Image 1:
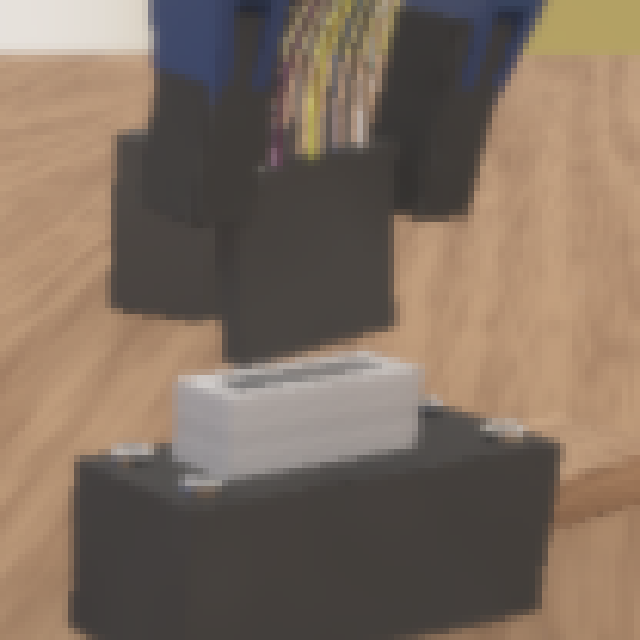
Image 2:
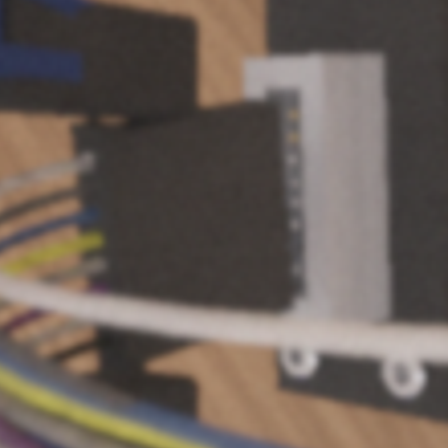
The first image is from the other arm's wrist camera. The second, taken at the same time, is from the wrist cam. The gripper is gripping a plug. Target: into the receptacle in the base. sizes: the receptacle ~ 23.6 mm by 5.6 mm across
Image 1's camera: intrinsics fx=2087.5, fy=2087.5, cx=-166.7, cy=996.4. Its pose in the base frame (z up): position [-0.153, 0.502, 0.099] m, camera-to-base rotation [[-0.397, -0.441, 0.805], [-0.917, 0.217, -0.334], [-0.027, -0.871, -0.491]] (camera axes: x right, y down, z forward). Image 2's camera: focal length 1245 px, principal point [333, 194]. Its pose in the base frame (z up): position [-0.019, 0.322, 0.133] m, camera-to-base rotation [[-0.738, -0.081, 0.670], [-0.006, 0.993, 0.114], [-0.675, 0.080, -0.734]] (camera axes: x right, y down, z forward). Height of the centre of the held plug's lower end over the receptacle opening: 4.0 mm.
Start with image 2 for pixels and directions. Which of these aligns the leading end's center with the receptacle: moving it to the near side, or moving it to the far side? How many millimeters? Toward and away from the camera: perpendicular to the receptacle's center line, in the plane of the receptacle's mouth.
2.0 mm to the far side

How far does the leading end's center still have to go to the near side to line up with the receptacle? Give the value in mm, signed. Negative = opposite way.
-2.0

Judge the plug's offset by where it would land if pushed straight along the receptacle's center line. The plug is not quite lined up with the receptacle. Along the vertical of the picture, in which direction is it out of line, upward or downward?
Downward

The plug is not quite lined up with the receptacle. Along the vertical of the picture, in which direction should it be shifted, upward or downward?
Upward

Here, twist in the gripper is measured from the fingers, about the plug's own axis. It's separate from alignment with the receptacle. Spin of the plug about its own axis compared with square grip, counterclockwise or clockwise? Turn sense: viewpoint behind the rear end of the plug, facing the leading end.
clockwise

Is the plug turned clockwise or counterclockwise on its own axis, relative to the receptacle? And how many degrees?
3° clockwise

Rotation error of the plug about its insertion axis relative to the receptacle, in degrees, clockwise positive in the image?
+3

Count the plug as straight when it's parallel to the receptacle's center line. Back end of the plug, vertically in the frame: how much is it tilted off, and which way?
6°, down

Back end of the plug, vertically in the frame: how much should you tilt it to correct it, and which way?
6°, up
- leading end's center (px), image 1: [309, 346]
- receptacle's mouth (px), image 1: [300, 374]
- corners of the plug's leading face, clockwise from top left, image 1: [221, 364], [372, 323], [395, 328], [243, 370]
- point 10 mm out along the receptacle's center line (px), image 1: [307, 294]
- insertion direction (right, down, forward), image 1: [0.03, 0.87, 0.49]
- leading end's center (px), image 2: [273, 203]
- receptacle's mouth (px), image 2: [285, 193]
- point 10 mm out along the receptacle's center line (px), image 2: [219, 201]
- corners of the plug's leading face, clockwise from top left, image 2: [249, 97], [281, 99], [298, 308], [267, 302]
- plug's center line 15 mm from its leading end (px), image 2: [165, 233]
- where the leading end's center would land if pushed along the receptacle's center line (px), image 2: [299, 200]
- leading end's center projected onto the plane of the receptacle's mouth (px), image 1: [306, 378]

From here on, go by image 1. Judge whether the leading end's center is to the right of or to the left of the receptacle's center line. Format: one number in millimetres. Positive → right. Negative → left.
0.7
